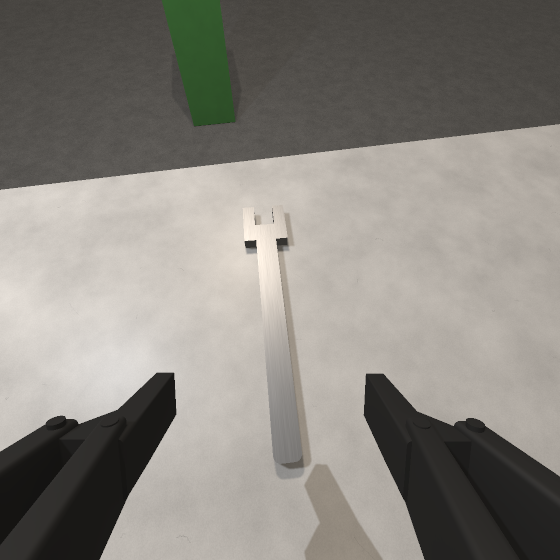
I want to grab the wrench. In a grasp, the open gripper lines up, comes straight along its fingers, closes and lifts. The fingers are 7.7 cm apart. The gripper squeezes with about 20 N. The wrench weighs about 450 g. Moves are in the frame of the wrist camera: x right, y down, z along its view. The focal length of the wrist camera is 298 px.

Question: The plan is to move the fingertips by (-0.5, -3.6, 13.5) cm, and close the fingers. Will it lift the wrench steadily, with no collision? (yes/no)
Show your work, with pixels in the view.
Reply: Open fingertips: (224, 292) and (314, 292)
Their height above the table: 1.4 cm
Way in: clear.
The fingers overlap it by 0.5 cm from their tips.
Width at the pads: 1.9 cm
Once gripped, the pads press on it about 10° from head-on.
Weight: about 450 g
Center of mass: (271, 296)
The pads can hold that.
Answer: yes
